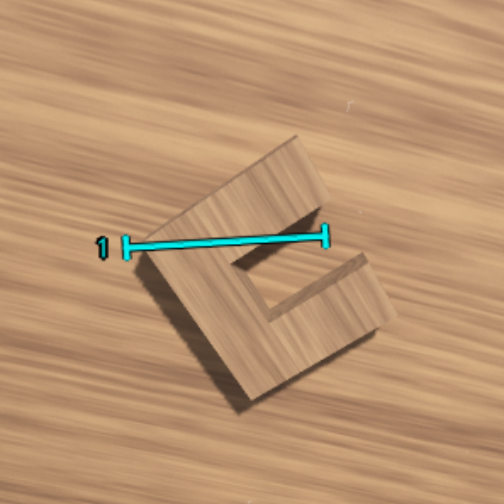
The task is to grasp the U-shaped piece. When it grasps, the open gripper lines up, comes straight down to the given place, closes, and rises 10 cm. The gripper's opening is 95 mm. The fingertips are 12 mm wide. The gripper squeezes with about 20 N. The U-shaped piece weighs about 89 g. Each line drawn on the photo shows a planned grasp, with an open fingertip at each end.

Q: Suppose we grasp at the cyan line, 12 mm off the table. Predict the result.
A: It's held firmly, and lifts cleanly.
